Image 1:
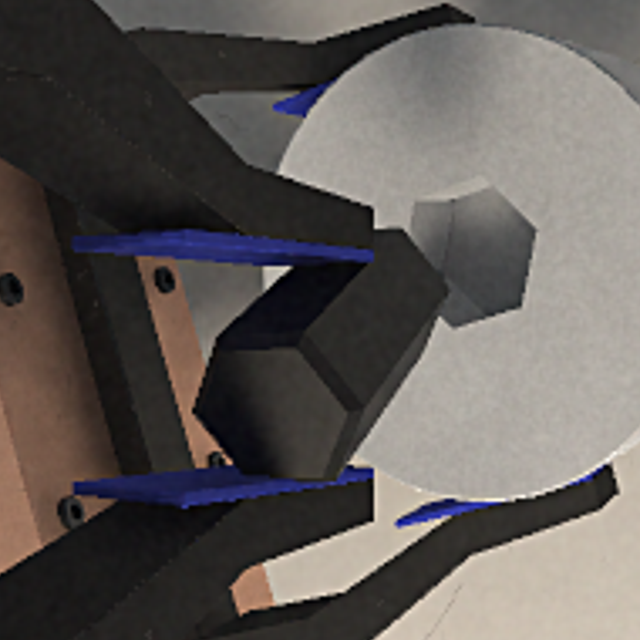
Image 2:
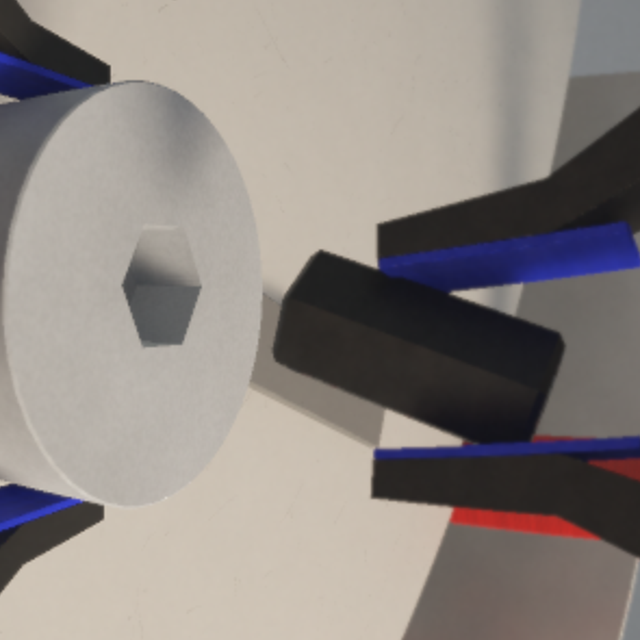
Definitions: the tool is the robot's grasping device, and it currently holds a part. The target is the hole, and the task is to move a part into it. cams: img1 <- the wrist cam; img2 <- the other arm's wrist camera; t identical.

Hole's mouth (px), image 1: (467, 252)
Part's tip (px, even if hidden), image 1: (378, 290)
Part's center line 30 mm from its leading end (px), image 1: (284, 401)
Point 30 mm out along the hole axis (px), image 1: (351, 266)
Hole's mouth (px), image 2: (164, 285)
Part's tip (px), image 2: (299, 309)
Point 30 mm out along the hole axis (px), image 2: (360, 288)
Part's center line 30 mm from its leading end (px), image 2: (521, 393)
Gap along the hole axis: 22 mm
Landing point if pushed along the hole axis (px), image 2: (156, 305)
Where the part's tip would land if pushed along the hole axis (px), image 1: (461, 277)
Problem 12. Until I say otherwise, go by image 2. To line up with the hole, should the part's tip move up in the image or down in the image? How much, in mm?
Up, 3 mm
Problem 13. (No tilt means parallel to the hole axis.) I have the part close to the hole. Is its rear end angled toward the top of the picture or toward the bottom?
Bottom
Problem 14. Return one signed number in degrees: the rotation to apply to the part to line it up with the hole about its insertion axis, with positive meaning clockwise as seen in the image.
-15
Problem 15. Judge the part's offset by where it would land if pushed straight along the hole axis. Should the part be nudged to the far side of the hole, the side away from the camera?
Yes
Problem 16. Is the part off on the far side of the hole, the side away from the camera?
No
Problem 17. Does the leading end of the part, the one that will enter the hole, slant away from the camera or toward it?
toward
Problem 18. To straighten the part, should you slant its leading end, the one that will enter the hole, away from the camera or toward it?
away
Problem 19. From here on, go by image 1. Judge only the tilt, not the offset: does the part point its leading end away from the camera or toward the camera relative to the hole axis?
Away
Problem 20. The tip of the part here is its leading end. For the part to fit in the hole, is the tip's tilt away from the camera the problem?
Yes
